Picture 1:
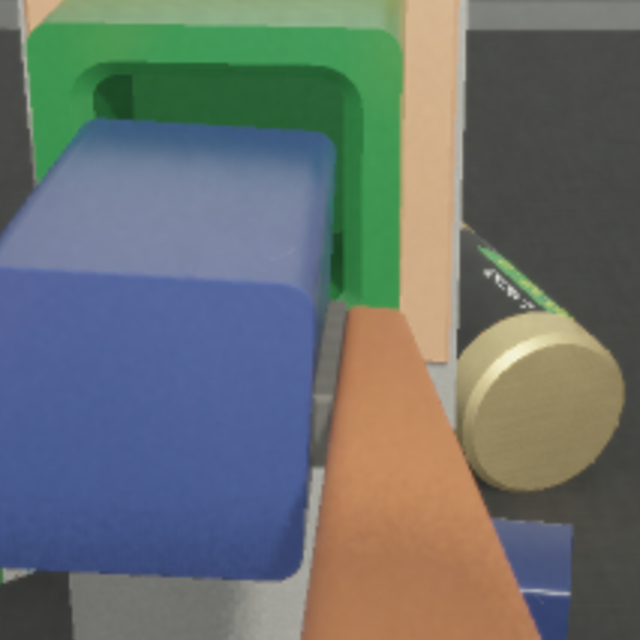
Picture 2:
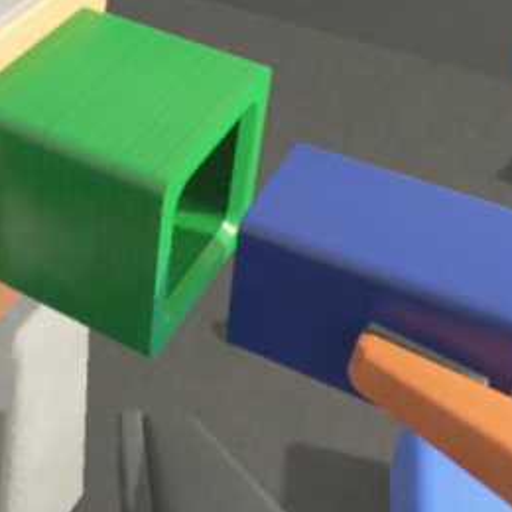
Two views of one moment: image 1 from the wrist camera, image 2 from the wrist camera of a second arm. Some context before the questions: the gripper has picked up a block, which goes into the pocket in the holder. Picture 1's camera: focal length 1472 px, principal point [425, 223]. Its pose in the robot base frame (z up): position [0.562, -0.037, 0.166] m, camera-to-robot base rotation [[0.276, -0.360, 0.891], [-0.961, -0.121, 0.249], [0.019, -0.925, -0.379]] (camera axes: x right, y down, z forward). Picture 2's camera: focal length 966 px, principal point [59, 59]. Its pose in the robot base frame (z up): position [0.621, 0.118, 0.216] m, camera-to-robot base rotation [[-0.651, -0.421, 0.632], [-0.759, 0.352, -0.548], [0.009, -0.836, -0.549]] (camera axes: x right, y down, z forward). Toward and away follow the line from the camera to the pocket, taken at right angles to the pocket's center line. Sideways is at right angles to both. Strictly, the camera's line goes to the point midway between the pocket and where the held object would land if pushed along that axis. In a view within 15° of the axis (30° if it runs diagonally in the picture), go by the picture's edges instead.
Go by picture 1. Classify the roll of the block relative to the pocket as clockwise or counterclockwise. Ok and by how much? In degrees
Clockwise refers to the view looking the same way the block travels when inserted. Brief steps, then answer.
Across its tip, its midline runs from [77, 238] to [331, 252]
Matched to the pocket, that would run from [78, 244] to [331, 246]
So it's rolled about 3° clockwise
Answer: Clockwise, 3 degrees
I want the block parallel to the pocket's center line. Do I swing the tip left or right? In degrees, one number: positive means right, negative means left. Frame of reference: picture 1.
0
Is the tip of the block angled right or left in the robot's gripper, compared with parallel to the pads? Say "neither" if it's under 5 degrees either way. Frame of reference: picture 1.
neither
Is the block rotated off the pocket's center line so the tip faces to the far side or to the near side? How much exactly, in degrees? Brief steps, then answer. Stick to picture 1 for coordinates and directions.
Tip at [205, 245]
30 mm back along its center line: [158, 376]
If it were straight, that would be at [152, 392]
The difference has a component of 16.4 px to the near side
At about 10.93 px/mm, that's 16.4 / 10.93 = 1.5 mm
Its tail end leans asin(1.5 / 30) = 3° that way, so its tip points to the far side
Answer: Far side, 3 degrees
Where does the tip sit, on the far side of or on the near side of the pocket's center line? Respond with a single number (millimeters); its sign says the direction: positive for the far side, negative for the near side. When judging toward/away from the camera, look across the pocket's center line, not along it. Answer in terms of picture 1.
1.2
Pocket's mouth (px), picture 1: [219, 200]
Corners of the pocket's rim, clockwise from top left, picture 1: [87, 80], [343, 84], [343, 314], [103, 310]
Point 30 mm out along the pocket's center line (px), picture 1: [173, 328]
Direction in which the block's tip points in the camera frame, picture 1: [-0.02, -0.34, 0.94]
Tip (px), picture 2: [262, 240]
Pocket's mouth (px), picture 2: [211, 211]
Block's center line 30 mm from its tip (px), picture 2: [459, 313]
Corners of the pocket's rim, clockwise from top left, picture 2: [253, 108], [236, 224], [168, 317], [181, 195]
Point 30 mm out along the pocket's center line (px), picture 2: [395, 288]
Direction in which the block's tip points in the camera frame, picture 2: [-0.84, -0.26, 0.47]
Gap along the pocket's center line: 9.1 mm
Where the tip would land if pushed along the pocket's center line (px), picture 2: [210, 218]
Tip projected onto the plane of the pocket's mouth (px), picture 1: [217, 211]
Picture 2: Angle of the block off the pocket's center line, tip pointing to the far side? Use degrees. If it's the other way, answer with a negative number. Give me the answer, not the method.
1
